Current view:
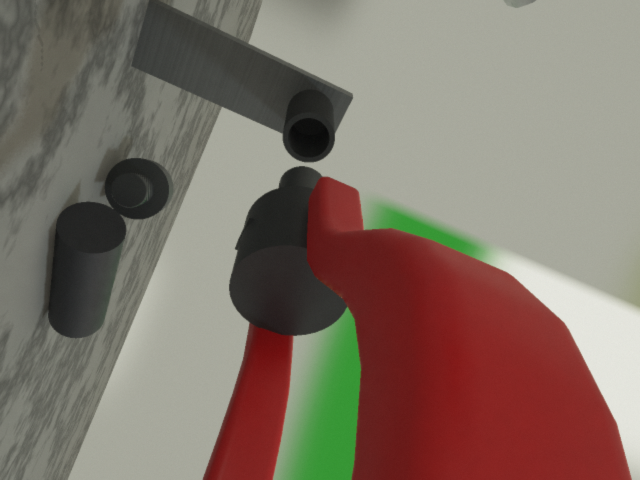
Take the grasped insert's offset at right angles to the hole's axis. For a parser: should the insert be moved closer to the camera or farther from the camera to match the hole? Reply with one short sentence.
It should be moved closer to the camera.
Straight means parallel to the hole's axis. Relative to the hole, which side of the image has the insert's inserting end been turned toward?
Right
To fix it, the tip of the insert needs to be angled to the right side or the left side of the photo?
It needs to be angled to the left side.
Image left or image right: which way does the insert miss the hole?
Image left
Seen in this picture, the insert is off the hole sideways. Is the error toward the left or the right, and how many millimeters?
Toward the left, 0.8 mm
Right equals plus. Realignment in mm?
0.8 mm
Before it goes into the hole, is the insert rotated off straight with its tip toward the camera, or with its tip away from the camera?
It's rotated with its tip toward the camera.
